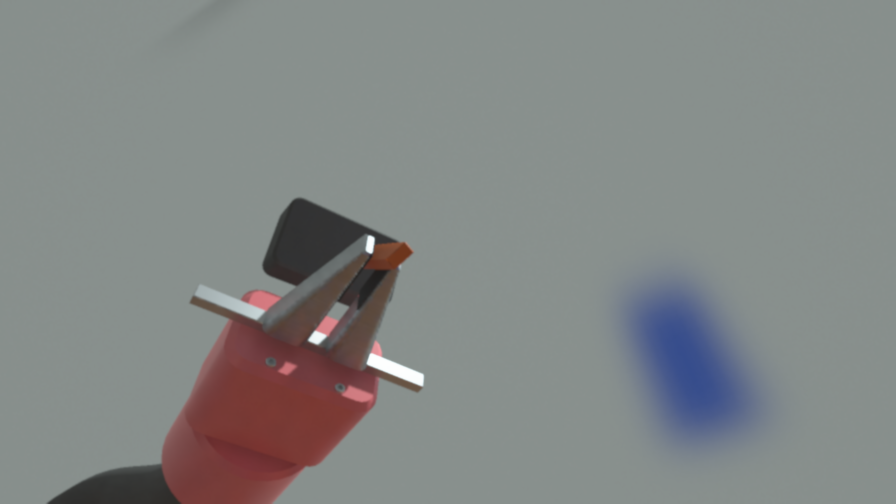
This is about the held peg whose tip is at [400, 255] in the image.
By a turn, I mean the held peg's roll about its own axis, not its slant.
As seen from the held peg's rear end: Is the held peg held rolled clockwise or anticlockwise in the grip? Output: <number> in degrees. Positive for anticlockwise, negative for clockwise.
25
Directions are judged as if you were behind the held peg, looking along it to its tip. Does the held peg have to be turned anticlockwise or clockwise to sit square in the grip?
clockwise
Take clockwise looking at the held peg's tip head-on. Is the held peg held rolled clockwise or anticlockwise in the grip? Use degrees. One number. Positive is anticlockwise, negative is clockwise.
-25
